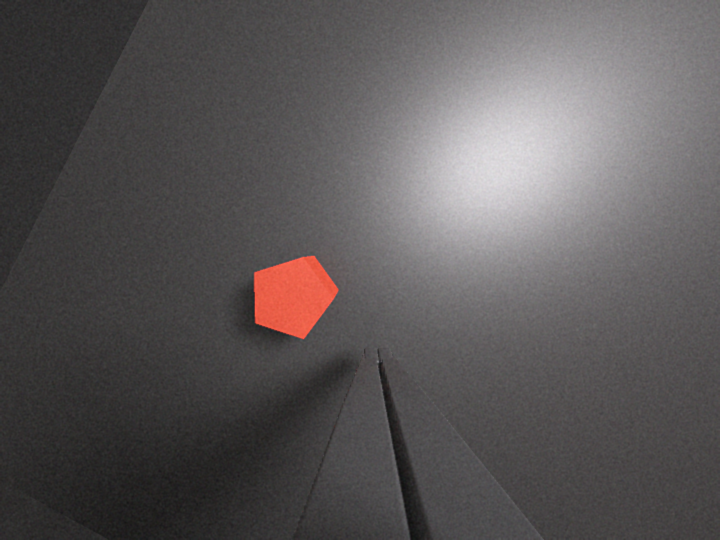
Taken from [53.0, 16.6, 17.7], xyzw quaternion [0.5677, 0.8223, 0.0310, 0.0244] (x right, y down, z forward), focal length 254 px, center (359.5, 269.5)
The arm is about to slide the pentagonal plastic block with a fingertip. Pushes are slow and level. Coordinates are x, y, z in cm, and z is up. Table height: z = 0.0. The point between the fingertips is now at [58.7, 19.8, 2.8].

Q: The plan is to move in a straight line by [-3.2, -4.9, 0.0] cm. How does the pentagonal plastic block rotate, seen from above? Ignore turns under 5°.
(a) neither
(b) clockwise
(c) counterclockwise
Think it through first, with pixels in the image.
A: The push goes from [377, 357] to [318, 280].
In the image, it goes mostly up.
The center of mass is at [297, 293]. Projected to the push's height, it's at [292, 296].
The push's line passes right of the center of mass.
Pushing up, right of the center of mass, turns it counterclockwise.
Answer: c

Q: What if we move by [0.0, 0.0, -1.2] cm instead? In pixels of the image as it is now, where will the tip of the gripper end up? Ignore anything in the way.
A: [376, 350]

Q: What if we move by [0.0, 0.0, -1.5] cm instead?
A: [375, 348]

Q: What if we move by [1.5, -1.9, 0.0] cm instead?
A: [338, 369]

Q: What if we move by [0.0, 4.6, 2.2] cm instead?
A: [462, 406]

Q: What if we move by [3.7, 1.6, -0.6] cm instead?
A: [379, 415]

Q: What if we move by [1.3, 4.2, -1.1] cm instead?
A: [427, 390]
